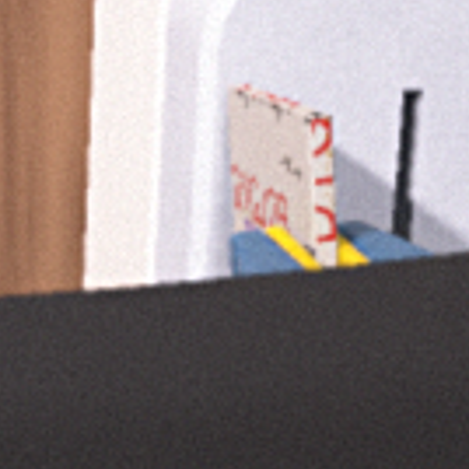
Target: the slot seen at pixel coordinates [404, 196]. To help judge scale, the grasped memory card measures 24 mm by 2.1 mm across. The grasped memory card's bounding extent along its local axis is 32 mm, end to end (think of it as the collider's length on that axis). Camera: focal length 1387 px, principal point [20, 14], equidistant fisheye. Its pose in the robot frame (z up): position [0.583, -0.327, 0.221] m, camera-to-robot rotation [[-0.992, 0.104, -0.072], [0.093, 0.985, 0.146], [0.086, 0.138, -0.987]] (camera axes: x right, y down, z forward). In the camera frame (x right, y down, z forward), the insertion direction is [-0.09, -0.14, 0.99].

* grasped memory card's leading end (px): [241, 194]
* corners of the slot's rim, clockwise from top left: [402, 89], [423, 89], [404, 298], [384, 299]
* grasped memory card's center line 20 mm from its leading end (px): [290, 229]
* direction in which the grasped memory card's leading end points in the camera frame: [-0.07, -0.04, 1.00]
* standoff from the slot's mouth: 1.4 mm
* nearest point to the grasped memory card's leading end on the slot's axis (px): [408, 199]
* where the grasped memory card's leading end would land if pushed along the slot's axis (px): [238, 191]
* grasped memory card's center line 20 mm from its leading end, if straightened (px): [291, 250]
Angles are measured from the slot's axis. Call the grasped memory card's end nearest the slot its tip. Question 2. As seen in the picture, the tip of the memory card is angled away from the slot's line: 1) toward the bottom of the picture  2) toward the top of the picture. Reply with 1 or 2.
1
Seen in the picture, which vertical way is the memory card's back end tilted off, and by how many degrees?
Up, 6°
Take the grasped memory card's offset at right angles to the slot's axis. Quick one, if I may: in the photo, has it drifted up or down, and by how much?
Up, 1.4 mm
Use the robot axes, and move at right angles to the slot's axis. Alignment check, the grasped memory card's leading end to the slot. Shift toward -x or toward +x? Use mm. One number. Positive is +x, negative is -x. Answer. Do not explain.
-19.2
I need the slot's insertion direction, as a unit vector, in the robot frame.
[0.00, 0.00, -1.00]
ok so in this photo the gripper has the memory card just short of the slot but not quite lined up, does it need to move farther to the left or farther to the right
farther to the right
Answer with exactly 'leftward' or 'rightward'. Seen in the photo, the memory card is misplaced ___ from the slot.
leftward
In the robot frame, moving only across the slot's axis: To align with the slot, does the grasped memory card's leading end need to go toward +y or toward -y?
+y
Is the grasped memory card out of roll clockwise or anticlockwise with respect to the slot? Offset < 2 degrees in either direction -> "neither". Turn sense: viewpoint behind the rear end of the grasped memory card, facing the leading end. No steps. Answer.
anticlockwise
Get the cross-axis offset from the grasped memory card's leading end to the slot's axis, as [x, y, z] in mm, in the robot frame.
[-19.2, 3.2, 0.0]
